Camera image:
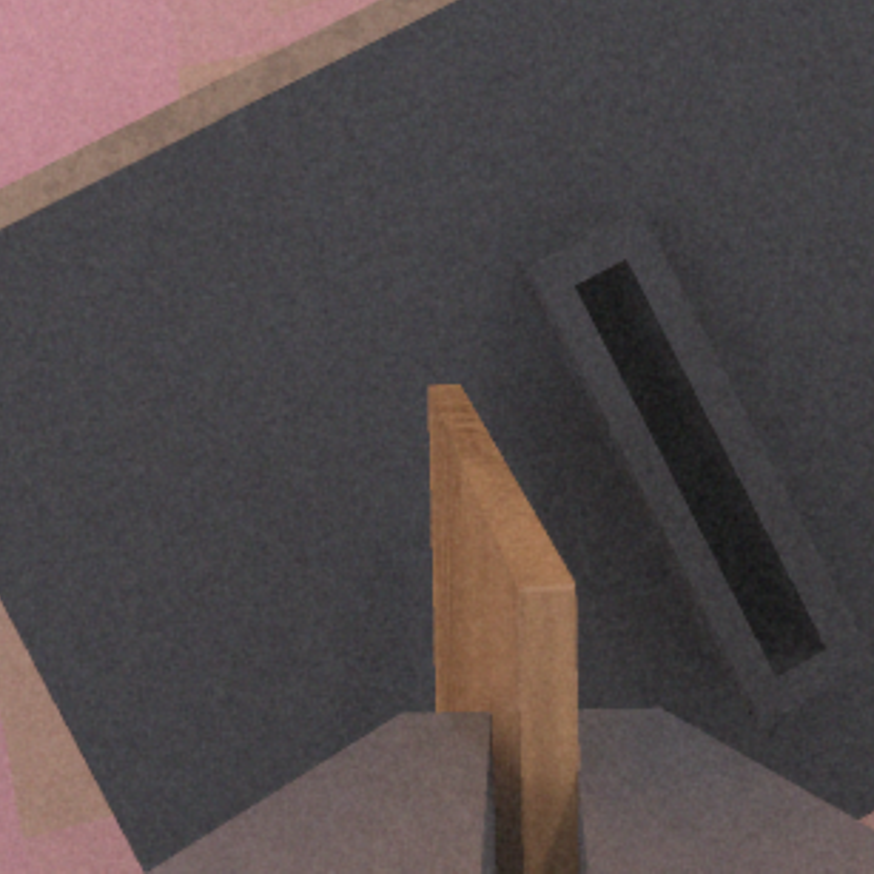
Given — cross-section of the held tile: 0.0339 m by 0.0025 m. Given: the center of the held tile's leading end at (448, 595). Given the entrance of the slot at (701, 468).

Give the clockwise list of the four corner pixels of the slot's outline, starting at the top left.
(574, 285), (626, 258), (827, 649), (776, 677)
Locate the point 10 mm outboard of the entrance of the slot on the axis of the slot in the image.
(730, 491)
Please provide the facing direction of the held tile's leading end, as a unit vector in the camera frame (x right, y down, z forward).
[-0.15, -0.05, 0.99]
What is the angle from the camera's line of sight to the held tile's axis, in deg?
20°
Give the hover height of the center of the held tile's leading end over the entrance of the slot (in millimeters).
1 mm
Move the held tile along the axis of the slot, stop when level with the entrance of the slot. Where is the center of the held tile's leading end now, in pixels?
(448, 591)
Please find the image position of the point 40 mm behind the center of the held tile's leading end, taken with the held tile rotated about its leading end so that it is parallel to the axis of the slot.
(472, 810)
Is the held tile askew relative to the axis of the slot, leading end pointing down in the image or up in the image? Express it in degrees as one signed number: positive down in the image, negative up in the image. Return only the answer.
-4
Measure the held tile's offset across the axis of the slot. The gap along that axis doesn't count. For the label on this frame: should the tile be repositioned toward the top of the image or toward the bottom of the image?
Top
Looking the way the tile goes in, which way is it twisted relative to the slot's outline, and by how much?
Clockwise, 26°
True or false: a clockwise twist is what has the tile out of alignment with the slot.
True
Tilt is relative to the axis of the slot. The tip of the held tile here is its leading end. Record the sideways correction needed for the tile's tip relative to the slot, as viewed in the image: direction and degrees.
Right, 4°
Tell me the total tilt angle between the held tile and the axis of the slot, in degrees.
5°
